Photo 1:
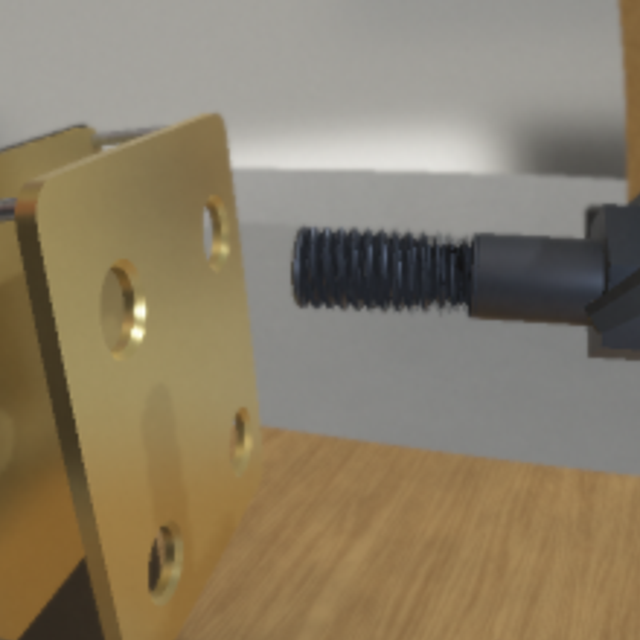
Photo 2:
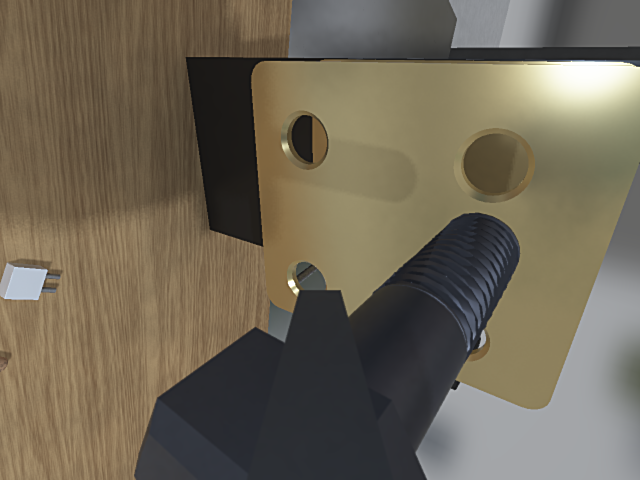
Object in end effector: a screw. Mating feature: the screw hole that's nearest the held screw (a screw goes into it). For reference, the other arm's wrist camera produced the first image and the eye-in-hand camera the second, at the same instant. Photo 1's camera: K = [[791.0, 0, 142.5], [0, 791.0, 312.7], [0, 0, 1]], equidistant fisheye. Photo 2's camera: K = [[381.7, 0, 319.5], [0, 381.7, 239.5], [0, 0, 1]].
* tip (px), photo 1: (300, 266)
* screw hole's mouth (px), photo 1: (124, 309)
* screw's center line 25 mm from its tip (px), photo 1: (405, 271)
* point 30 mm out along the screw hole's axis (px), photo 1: (240, 309)
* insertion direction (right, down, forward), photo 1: [-0.91, 0.00, 0.42]
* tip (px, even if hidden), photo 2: (479, 248)
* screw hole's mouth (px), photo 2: (492, 166)
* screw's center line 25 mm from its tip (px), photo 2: (444, 292)
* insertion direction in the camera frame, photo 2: [0.54, -0.37, 0.76]
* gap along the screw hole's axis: 42.4 mm
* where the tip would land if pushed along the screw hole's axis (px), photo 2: (507, 199)
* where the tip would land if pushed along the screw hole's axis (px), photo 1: (136, 270)

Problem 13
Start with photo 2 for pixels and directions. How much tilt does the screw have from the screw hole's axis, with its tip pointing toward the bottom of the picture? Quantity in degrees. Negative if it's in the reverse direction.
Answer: 0

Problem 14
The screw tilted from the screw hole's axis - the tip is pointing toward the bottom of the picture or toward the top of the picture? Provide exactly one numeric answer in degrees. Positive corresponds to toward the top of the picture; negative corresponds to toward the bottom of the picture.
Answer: 0

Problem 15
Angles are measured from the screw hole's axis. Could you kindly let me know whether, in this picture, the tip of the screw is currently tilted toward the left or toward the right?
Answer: The tip is tilted toward the right.

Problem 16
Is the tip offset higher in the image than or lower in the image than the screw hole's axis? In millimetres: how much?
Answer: 10.4 mm lower

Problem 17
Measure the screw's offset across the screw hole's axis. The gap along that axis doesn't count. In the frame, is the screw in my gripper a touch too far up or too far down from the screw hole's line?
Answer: down
